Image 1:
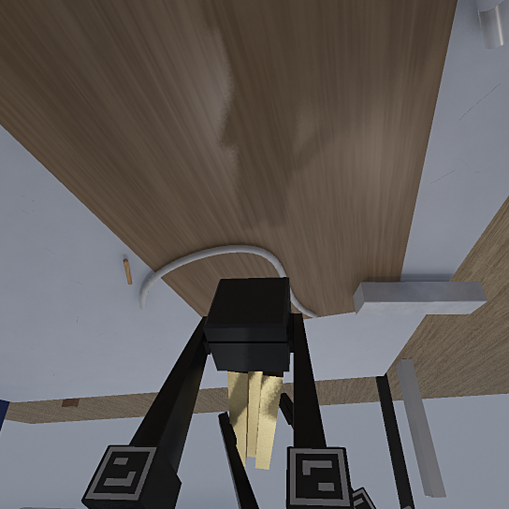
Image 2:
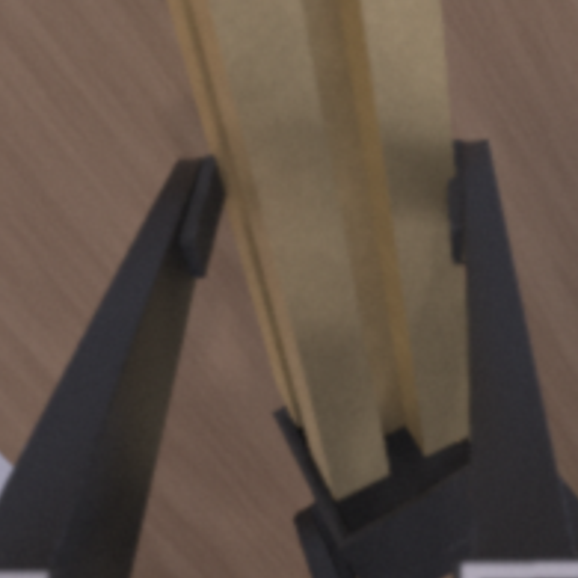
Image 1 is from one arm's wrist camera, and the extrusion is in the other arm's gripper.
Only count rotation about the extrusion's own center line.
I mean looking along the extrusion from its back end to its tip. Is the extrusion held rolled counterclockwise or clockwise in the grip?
Counterclockwise
